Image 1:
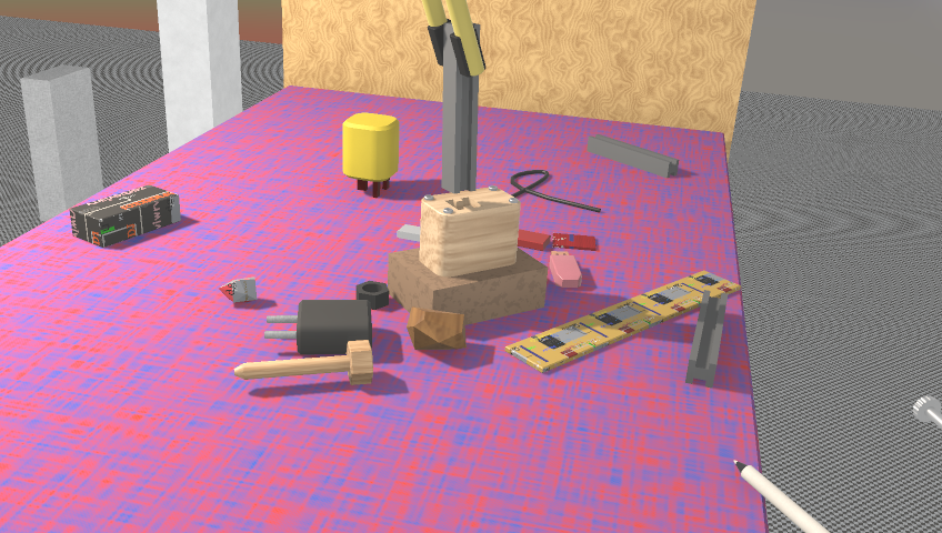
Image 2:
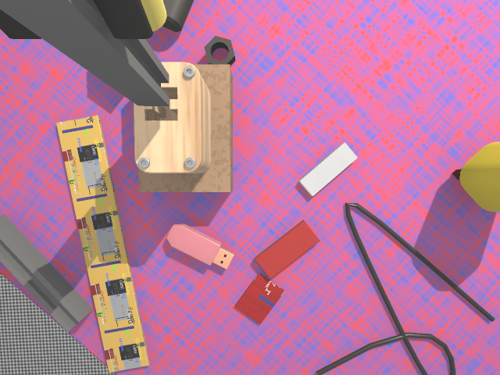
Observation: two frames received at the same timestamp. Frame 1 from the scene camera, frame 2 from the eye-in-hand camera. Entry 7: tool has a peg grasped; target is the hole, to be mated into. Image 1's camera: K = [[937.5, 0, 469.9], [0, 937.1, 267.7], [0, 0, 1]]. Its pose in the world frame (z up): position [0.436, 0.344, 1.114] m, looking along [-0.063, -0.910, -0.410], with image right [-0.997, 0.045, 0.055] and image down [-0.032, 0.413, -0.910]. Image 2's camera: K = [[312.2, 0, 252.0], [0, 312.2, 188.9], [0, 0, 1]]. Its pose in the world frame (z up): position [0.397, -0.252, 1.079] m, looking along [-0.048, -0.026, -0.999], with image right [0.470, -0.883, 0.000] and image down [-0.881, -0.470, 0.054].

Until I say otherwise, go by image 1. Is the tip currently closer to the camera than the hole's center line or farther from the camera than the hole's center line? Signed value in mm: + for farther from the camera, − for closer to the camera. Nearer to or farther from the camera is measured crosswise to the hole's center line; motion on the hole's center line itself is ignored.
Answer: -2.8

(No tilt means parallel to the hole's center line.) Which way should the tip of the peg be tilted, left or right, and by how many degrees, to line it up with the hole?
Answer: Left, 2 degrees

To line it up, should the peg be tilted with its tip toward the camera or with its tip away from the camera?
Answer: Tilt it 3° with its tip away from the camera.

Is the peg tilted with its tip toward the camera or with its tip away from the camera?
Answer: It's tilted 3° with its tip toward the camera.

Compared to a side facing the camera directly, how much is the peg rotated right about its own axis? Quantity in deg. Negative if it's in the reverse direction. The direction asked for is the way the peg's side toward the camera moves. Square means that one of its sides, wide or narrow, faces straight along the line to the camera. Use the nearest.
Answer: 30

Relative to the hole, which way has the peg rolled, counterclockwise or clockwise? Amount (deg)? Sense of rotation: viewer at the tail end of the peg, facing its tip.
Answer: 0 degrees
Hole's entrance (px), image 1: x=463, y=203
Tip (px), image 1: x=458, y=189
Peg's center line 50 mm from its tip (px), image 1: x=460, y=106
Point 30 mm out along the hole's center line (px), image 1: x=466, y=156
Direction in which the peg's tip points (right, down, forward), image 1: [-0.02, 0.93, 0.36]
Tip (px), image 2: x=153, y=90
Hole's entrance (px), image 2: x=161, y=104
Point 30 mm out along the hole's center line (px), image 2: x=140, y=88
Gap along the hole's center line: 10.0 mm
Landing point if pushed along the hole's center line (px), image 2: x=159, y=95
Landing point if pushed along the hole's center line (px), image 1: x=457, y=204
